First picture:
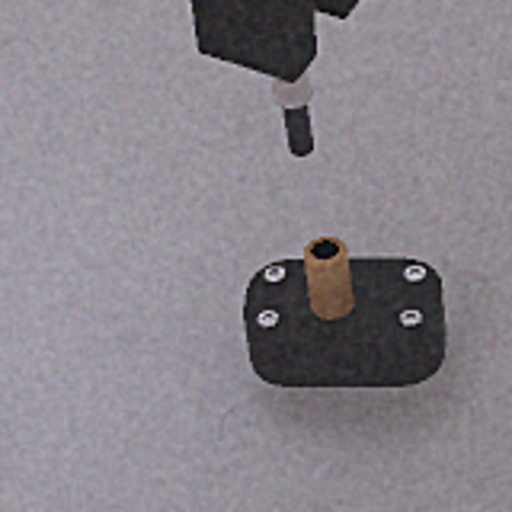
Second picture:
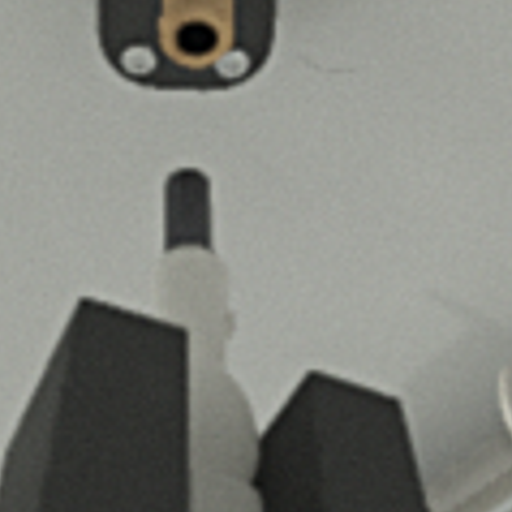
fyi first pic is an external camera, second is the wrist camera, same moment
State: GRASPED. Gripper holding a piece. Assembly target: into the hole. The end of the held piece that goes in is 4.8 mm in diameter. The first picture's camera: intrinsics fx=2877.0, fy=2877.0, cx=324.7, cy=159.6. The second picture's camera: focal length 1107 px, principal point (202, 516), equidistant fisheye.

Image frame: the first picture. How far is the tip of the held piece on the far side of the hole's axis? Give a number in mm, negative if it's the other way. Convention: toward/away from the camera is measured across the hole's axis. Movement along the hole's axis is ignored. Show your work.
The first picture: tip at (301, 148), hole at (324, 250)
The second picture: tip at (187, 184), hole at (196, 38)
Let g be the gap along the axis, d the offset away from the first picture's camera, and s the offset to the right in the first picture
s ≈ -1.8 mm
In the first picture it looks 19.5 mm out along the axis: 0.73 g + 0.68 d = 19.5
In the second picture it looks -0.5 mm across the axis (right is positive): -0.98 d - 0.18 s = -0.5
Solving: g = 25.9 mm, d = 0.8 mm
So: 0.8

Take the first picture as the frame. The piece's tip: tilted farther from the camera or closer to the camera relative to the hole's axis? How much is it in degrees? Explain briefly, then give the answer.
If it were straight, the piece would be seen about 49° from end-on
It's seen about 47° from end-on
Its back end leans 49 - 47 = 2° closer to the camera, so its tip points farther from the camera
So: 2 deg farther

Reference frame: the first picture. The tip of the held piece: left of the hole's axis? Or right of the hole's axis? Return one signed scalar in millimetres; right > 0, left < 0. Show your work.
Tip at (301, 148), hole at (324, 250)
Gap along the axis ≈ 25.9 mm
Pushed straight in, it lands at (315, 248)
Its miss has a component of 9.1 px left
Scale that way ≈ 5.16 px/mm
Offset = 9.1 / 5.16 = 1.8 mm
So: -1.8

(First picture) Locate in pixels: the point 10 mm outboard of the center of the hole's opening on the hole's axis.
(319, 212)

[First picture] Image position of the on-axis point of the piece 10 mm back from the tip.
(295, 109)

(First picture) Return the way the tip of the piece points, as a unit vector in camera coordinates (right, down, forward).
[0.11, 0.72, 0.68]

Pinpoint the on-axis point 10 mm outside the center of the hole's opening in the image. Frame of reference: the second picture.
(195, 84)

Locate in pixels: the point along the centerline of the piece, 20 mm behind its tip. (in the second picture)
(190, 325)

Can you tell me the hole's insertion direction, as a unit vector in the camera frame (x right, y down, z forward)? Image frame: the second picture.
[0.01, -0.83, 0.56]

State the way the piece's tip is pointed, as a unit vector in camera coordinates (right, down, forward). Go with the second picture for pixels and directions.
[-0.02, -0.84, 0.55]

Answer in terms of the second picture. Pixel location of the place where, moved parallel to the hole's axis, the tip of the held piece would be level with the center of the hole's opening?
(192, 51)

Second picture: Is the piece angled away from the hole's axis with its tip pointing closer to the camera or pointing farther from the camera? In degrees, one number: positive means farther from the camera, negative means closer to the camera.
-1
